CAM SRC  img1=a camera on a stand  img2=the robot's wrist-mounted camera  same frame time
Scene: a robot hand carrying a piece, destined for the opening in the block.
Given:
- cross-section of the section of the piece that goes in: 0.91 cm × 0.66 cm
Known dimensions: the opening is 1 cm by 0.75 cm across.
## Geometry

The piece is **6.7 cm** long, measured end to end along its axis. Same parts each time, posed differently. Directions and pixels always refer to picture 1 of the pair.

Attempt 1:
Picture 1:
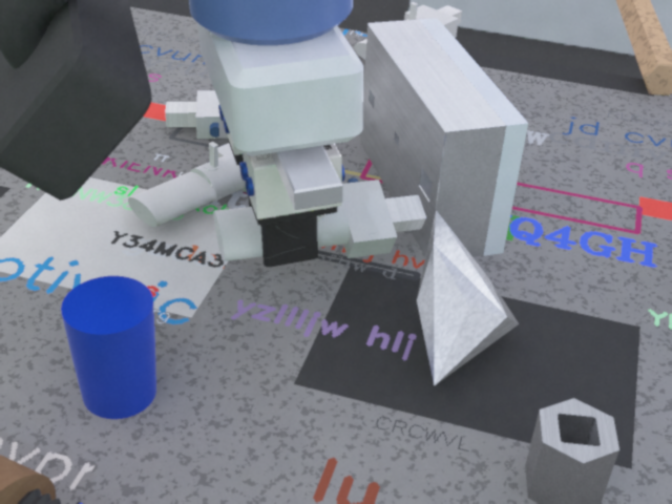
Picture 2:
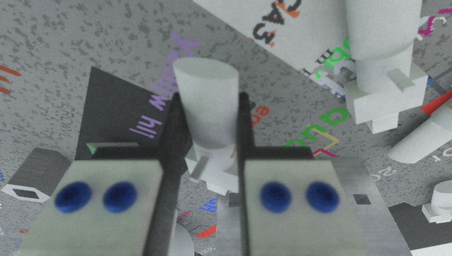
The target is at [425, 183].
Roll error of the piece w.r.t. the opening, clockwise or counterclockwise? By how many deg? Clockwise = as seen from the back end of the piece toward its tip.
22.8 degrees clockwise
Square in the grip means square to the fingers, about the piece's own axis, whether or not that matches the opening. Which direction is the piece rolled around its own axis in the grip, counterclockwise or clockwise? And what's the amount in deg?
22.7 degrees clockwise
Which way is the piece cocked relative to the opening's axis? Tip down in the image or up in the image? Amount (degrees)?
0.4 degrees down
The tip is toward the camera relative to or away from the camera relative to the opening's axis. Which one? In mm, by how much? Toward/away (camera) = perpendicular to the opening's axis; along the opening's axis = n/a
6 mm toward
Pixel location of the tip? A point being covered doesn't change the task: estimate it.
[420, 212]
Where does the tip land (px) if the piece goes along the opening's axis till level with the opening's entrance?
[434, 210]

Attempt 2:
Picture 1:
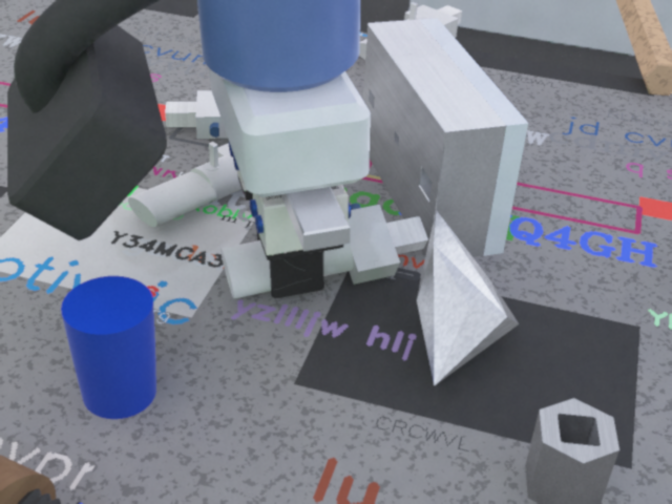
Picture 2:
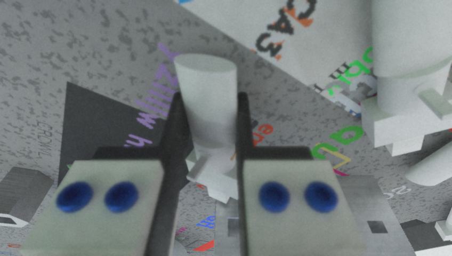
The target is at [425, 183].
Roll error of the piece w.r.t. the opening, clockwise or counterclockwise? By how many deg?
26.6 degrees clockwise
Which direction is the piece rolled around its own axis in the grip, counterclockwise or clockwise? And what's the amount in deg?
26.7 degrees clockwise
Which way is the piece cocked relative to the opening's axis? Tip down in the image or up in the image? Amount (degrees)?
4.1 degrees up
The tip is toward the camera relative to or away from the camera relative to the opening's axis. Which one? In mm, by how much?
2 mm away
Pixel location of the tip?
[421, 232]
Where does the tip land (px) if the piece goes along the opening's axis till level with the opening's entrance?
[429, 231]
